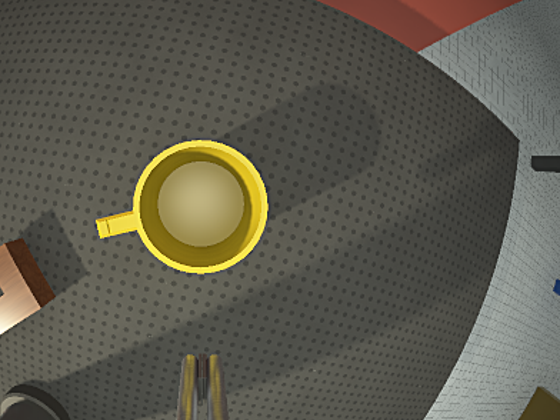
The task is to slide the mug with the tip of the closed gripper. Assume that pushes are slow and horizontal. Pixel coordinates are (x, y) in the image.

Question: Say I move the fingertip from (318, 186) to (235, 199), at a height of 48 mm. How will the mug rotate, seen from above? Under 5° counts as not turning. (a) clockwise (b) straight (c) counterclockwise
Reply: b

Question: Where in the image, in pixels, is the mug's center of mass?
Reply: (192, 206)

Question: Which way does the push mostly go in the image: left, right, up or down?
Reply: left
